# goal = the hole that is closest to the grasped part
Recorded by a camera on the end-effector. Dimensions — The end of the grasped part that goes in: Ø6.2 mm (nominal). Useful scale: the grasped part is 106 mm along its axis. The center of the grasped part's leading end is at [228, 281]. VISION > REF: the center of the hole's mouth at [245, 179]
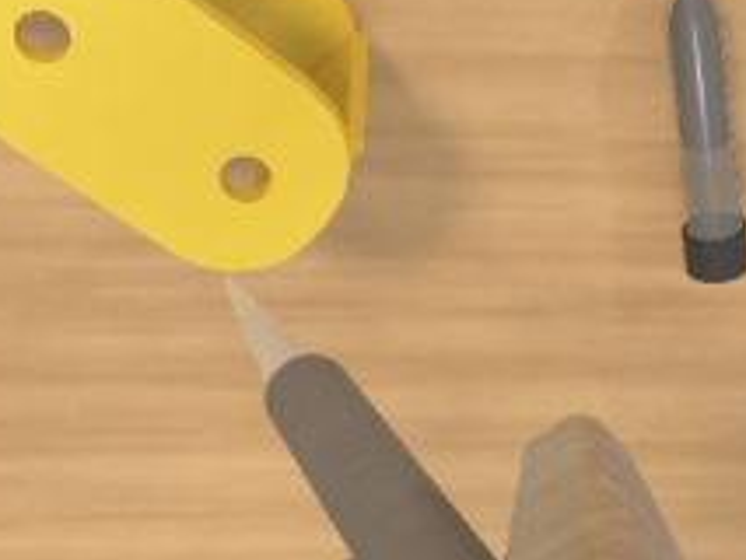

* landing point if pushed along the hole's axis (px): [246, 184]
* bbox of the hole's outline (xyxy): [218, 155, 272, 203]
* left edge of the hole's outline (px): [219, 174]
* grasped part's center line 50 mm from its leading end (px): [312, 402]
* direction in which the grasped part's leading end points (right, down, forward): [-0.35, -0.24, 0.91]
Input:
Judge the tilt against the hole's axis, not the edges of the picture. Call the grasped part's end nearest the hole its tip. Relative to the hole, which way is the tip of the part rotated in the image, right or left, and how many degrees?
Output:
Left, 11 degrees
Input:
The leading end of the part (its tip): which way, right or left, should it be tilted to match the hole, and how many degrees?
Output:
Right, 11°
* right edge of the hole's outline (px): [272, 184]
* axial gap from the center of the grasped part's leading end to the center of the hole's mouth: 28 mm
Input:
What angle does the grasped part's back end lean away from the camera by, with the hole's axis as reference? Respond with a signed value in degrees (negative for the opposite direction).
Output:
-18
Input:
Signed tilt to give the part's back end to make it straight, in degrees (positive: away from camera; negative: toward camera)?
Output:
+18°
